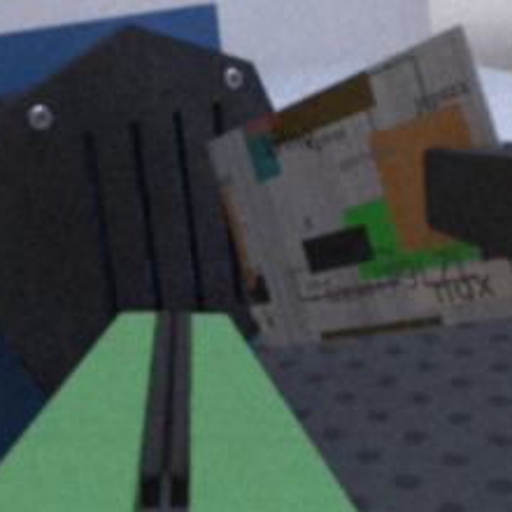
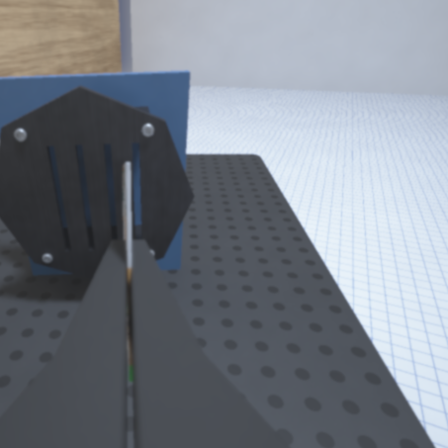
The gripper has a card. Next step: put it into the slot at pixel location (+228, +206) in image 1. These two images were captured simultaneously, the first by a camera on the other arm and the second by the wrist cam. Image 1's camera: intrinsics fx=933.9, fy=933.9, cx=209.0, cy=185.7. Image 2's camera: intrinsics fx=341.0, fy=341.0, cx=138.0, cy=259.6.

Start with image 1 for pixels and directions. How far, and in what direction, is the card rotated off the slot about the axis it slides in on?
2 degrees clockwise
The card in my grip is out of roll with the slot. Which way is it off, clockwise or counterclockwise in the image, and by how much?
Clockwise, by 2°.
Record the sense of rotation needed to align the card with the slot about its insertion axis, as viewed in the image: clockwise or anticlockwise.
anticlockwise
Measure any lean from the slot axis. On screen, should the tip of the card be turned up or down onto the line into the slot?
up
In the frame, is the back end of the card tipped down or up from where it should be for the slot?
up
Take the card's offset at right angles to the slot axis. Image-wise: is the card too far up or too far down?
Too far down
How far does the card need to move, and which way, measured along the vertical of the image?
9.0 mm toward the top
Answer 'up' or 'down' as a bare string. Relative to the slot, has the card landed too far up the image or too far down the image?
down
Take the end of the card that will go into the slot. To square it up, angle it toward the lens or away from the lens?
Toward the lens
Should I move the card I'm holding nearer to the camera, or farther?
I should move it farther.
